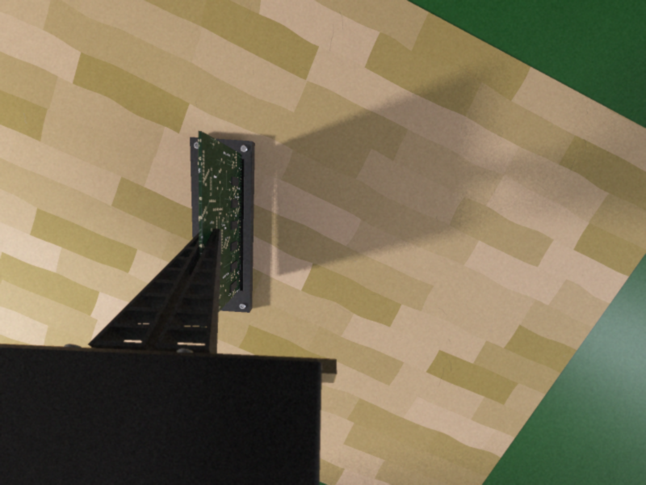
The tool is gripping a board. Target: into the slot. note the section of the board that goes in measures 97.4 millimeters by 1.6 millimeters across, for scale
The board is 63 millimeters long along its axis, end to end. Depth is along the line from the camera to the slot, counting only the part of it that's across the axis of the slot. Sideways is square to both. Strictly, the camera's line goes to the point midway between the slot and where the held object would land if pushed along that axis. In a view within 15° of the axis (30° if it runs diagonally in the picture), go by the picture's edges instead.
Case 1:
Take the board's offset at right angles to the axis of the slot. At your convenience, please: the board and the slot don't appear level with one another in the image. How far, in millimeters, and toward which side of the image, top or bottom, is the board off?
Toward the top, 3 mm
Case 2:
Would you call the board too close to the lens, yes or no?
Yes
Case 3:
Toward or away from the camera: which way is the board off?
Toward the camera
